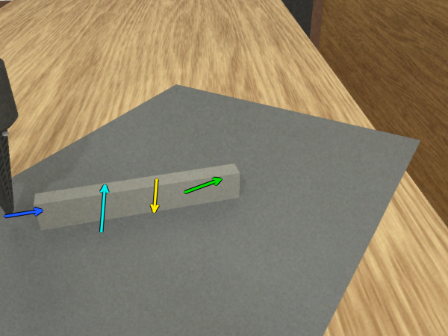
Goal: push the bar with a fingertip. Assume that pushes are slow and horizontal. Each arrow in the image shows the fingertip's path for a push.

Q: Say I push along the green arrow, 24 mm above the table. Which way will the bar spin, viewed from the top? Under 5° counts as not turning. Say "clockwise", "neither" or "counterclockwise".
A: neither
